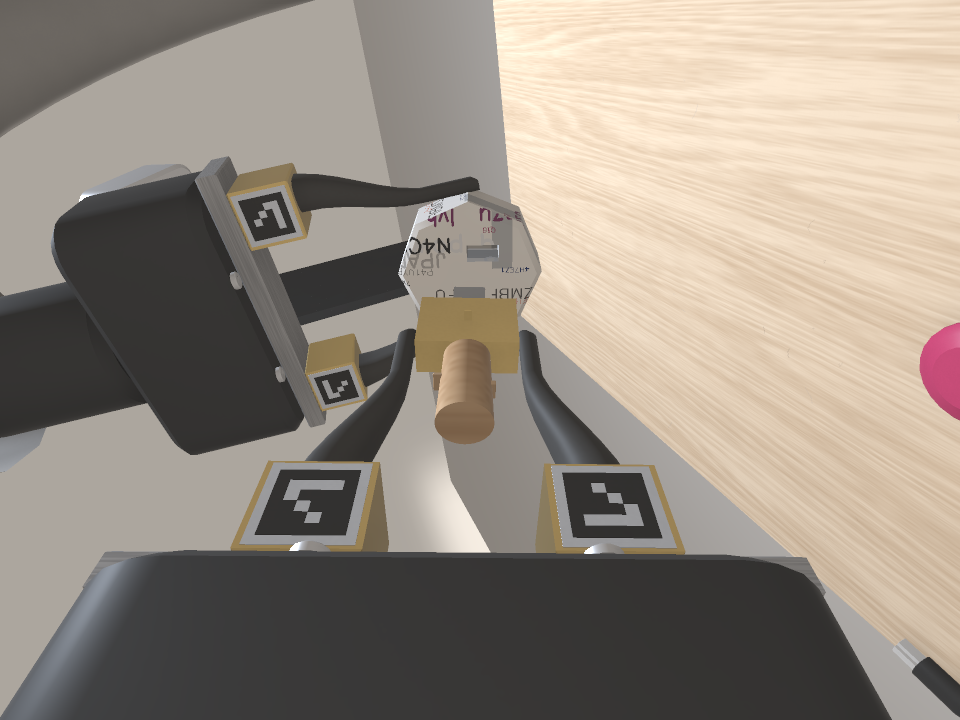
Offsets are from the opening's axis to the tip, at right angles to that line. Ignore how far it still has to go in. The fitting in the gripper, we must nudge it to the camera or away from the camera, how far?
To the camera, 2.5 mm.
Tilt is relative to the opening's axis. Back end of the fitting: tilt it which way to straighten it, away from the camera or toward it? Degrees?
Toward the camera, 2.7°
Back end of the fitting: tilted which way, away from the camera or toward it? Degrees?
Away from the camera, 2.7°
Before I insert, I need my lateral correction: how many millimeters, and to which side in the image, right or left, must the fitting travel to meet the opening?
3.7 mm, right
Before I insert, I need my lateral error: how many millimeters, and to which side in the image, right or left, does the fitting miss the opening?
3.7 mm, left
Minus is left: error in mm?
-3.7 mm
